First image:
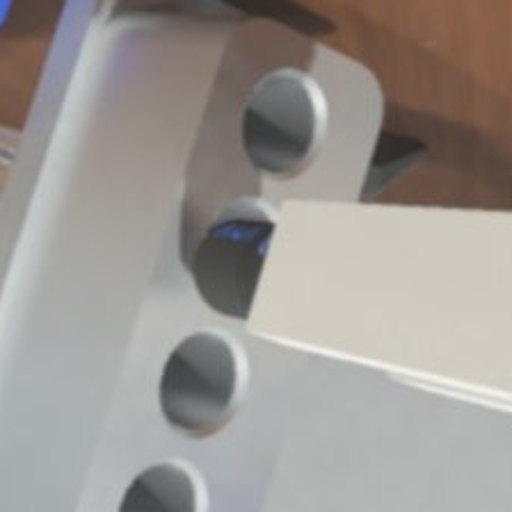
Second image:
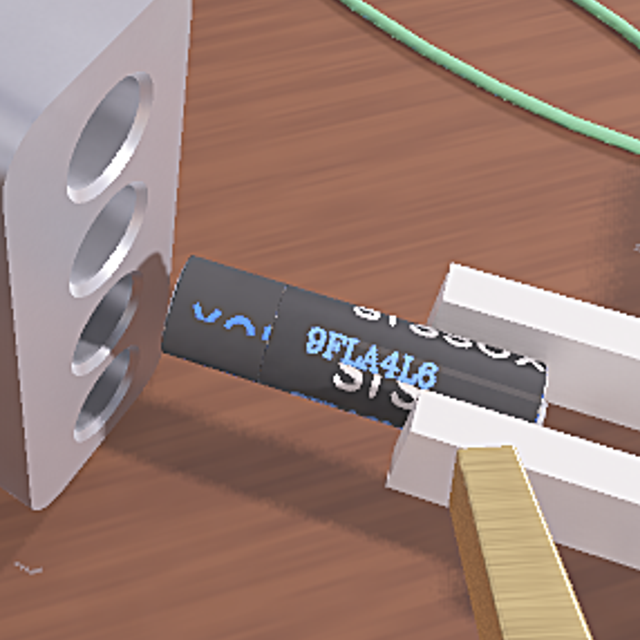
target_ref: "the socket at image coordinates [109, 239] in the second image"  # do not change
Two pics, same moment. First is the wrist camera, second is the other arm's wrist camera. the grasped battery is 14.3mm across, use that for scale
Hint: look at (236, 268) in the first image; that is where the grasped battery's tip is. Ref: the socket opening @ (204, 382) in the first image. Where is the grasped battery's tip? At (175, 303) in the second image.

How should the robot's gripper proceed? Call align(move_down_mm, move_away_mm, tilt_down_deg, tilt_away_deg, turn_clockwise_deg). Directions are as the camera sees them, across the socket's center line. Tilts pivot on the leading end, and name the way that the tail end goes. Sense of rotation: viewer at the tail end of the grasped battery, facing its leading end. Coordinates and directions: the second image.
align(-2.7, -18.5, 14, -9, 0)
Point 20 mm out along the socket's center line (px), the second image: (240, 317)
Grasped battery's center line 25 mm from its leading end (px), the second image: (349, 357)
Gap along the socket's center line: 6.7 mm
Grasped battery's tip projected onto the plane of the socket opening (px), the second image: (136, 279)
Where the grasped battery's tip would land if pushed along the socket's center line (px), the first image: (207, 260)
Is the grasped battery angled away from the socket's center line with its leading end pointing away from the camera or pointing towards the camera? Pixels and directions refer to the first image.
Away
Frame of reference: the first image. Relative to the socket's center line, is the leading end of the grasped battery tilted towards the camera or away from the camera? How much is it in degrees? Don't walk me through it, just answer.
16.4° away
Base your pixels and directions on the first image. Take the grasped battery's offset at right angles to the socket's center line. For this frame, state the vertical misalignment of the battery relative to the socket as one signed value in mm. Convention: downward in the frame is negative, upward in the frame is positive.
+17.6 mm
